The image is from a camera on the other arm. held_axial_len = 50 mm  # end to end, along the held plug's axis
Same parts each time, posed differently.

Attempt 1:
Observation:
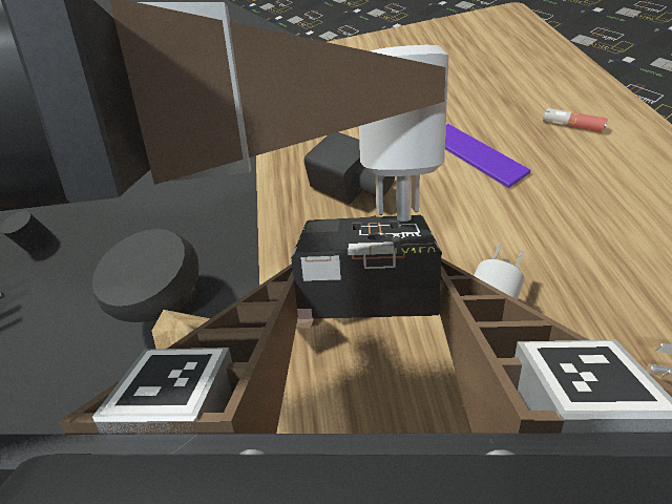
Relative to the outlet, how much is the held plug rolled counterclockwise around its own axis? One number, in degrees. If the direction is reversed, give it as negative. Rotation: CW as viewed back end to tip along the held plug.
6
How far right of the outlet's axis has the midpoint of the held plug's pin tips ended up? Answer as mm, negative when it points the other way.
8.1
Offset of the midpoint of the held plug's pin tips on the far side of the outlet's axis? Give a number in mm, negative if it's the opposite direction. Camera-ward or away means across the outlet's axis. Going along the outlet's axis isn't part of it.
10.3
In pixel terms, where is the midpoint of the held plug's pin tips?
(400, 215)
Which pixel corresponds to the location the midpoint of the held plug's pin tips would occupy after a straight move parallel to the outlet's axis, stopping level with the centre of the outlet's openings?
(400, 219)
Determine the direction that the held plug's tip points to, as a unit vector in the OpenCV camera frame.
[0.06, 0.93, 0.37]

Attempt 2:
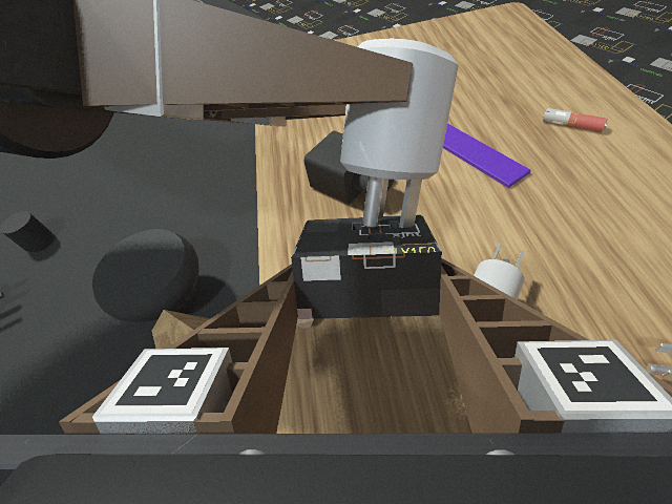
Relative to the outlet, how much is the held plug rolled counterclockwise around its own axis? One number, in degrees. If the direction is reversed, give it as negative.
-41
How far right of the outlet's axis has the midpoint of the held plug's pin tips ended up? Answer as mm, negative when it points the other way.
1.7
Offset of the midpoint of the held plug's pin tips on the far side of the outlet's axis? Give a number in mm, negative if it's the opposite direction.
-0.2
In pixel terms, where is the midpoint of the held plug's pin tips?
(381, 224)
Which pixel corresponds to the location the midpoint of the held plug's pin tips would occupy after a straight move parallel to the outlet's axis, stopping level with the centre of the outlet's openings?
(381, 230)
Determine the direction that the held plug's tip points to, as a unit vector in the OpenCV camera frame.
[-0.11, 0.94, 0.31]

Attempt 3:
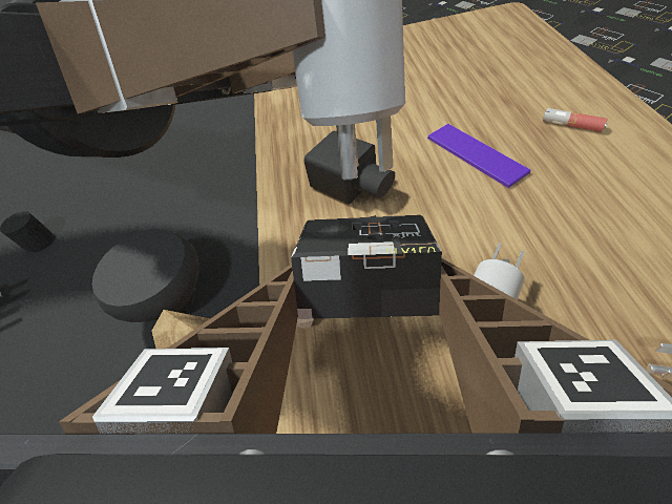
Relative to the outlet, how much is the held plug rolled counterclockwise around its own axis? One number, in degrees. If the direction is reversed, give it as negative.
-31
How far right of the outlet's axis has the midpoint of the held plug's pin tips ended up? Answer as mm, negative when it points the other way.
-4.4
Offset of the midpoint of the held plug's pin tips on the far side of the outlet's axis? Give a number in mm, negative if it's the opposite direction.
-0.8
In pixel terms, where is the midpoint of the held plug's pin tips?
(360, 173)
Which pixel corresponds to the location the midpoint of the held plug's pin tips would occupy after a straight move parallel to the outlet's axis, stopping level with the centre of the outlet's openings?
(362, 231)
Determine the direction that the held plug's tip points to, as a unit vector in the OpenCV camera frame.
[0.11, 0.90, 0.41]

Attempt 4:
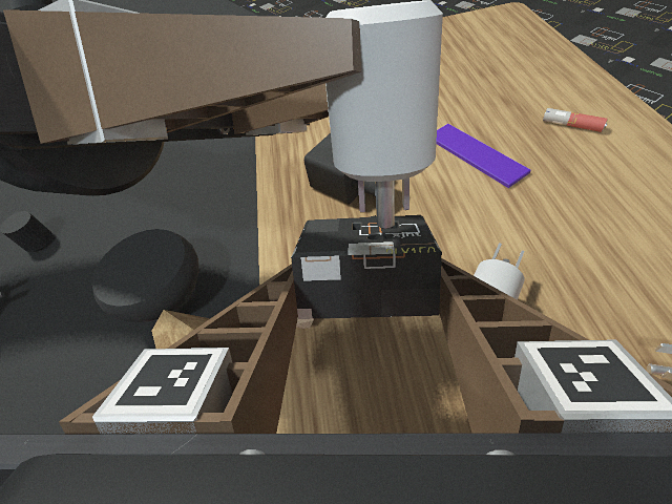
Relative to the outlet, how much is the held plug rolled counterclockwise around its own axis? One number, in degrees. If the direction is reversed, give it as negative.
-1
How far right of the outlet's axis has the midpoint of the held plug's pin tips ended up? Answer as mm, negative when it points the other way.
2.7
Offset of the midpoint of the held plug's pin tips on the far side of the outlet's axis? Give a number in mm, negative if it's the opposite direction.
-12.2
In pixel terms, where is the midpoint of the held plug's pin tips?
(384, 215)
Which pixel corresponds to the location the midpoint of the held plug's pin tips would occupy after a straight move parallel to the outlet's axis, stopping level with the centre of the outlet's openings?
(385, 243)
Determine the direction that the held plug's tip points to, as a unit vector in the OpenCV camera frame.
[0.09, 0.83, 0.55]

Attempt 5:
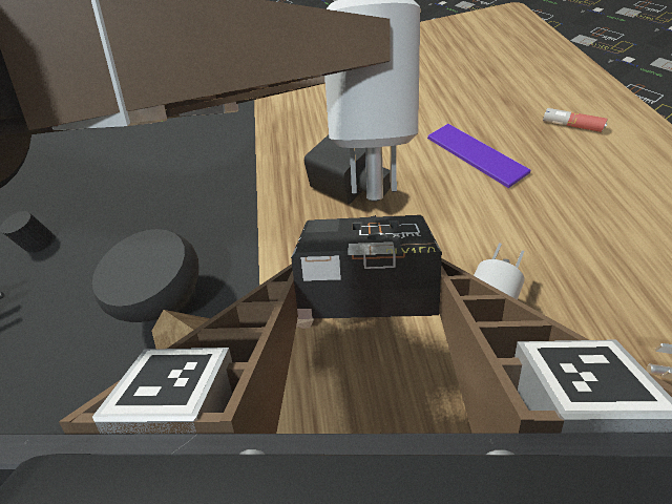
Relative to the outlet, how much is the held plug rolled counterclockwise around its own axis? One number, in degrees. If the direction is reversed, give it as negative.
0
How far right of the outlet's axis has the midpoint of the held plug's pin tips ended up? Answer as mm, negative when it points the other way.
-0.2
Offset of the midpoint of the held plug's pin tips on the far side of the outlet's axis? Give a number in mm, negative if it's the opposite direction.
0.0
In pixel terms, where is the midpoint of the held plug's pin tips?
(374, 194)
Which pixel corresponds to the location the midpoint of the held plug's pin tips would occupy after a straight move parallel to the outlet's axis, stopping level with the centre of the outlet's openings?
(375, 230)
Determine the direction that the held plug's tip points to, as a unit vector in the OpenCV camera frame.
[0.07, 0.92, 0.38]

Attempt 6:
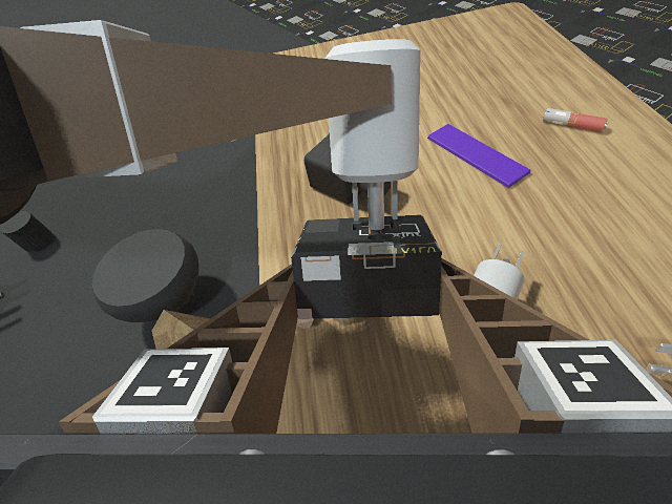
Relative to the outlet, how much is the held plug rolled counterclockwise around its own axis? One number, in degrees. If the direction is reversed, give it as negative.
0
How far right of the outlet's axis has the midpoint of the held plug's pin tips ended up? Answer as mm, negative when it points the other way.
0.0
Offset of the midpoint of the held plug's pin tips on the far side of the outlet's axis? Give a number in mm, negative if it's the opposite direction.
0.0
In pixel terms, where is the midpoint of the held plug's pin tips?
(375, 223)
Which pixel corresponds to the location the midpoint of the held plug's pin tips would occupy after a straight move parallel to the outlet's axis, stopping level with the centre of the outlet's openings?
(376, 230)
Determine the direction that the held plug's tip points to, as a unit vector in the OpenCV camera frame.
[0.07, 0.92, 0.38]

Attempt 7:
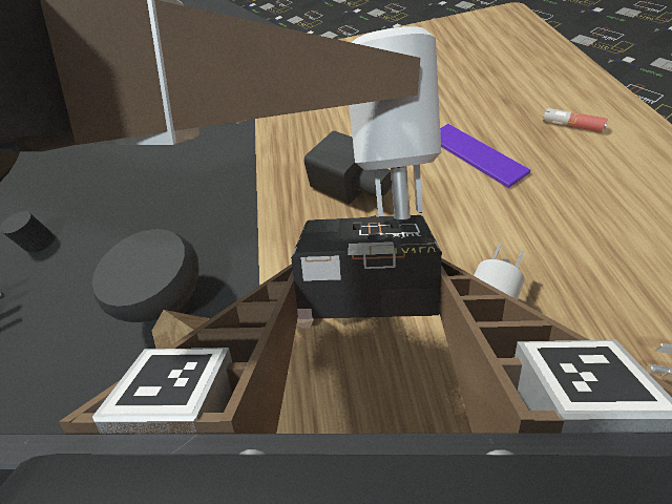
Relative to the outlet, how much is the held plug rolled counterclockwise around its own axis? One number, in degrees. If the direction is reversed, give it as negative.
-1
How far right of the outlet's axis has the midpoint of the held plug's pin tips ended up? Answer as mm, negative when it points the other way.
8.1
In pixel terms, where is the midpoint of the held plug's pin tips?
(401, 216)
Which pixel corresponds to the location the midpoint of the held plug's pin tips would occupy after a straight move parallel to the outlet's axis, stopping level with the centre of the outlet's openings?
(401, 229)
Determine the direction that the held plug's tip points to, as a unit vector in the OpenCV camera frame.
[0.12, 0.96, 0.25]
